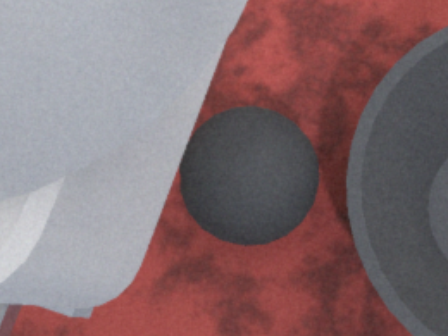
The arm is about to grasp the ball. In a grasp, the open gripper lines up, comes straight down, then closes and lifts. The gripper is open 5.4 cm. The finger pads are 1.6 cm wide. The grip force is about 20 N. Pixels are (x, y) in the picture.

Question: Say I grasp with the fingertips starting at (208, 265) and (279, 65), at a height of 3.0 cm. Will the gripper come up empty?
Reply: Yes
